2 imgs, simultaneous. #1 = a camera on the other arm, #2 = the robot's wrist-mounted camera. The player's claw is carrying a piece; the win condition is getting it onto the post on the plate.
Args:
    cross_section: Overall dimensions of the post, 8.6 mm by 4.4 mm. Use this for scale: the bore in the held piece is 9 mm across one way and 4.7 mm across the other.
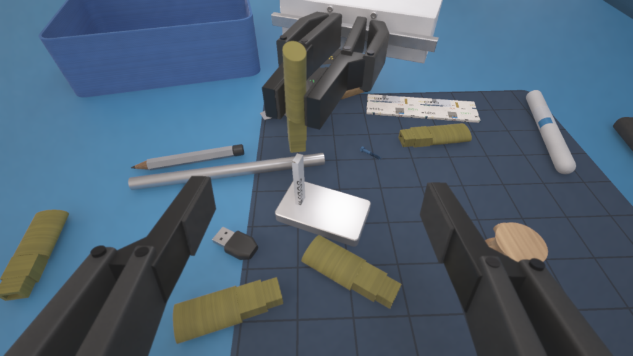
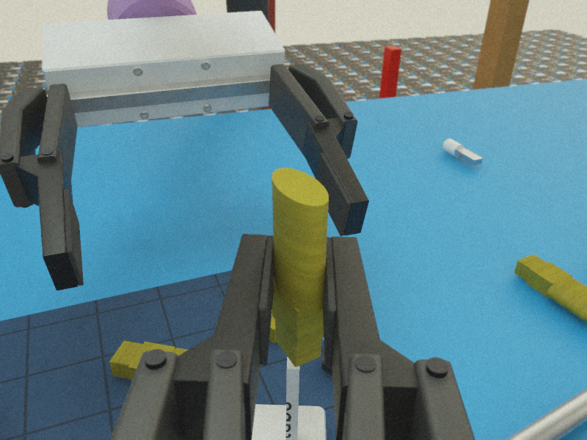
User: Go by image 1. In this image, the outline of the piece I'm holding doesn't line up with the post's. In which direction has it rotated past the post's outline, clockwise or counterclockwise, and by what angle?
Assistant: Counterclockwise, 31°.

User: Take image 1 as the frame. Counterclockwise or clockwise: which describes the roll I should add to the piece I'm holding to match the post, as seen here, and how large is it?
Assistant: Clockwise, 31°.

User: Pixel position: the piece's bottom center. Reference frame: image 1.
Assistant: (296,145)

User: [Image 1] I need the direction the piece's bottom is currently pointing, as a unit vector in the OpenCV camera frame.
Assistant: [-0.02, 0.70, 0.71]

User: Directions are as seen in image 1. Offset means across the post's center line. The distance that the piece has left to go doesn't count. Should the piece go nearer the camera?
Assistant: Yes

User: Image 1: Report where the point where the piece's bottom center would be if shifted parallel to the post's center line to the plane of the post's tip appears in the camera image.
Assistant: (297,154)

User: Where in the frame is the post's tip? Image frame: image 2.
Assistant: (293,359)

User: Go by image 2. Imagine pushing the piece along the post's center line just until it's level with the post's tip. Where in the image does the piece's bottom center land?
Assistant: (297,366)

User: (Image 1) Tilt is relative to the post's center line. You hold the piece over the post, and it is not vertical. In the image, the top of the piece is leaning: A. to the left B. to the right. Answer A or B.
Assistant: B

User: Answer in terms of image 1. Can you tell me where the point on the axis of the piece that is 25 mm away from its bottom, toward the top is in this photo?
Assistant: (296,112)

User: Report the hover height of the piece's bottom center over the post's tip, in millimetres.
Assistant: 9 mm

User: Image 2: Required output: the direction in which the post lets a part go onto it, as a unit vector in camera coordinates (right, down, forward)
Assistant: [-0.02, 0.85, 0.53]

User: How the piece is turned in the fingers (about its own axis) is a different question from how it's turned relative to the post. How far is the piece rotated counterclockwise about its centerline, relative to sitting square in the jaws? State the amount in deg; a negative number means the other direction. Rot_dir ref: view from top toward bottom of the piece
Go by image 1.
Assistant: 31

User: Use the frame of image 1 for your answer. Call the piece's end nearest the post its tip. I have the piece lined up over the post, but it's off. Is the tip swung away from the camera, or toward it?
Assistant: Toward the camera.

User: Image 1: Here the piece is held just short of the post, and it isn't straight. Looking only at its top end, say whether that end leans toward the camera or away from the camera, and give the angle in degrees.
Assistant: Away from the camera, 2°

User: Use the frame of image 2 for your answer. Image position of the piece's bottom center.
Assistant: (297,348)

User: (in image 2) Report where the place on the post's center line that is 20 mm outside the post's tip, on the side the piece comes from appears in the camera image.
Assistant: (294,316)

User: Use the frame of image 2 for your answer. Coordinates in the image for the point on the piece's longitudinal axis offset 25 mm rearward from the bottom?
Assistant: (298,291)

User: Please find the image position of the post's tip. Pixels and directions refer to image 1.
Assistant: (297,158)

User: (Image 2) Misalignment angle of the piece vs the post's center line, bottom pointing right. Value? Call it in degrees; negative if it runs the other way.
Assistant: 1

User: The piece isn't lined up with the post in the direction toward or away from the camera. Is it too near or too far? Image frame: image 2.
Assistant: Too near
